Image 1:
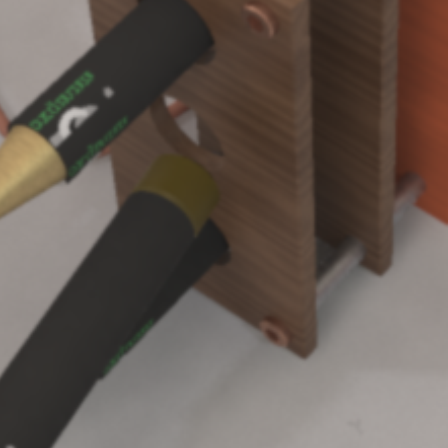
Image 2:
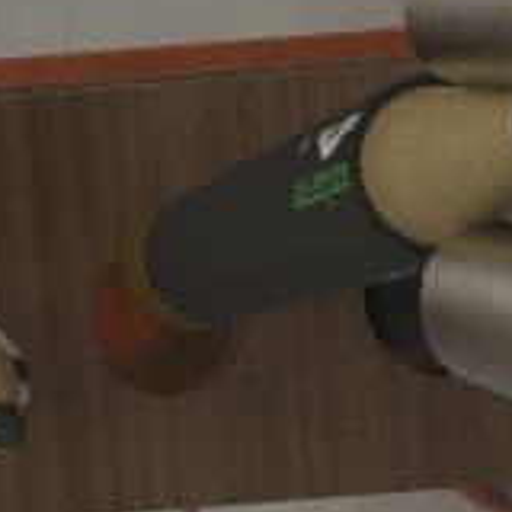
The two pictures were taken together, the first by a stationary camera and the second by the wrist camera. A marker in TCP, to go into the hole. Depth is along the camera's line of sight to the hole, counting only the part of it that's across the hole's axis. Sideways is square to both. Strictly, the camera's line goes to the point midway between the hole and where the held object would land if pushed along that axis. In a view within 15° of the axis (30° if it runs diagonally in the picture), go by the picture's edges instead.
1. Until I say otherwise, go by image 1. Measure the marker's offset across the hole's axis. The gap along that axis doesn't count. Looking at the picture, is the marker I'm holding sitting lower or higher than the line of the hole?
lower
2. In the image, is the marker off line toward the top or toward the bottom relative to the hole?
Toward the bottom
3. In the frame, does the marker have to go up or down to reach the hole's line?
It has to go up in the frame.
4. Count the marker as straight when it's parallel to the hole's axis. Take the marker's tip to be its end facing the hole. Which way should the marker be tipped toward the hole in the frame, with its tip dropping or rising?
dropping
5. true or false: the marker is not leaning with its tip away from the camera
false
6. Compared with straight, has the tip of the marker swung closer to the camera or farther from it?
farther
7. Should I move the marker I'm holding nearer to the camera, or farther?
I should move it farther.
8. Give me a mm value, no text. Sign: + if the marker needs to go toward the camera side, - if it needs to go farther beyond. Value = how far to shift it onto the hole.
-3
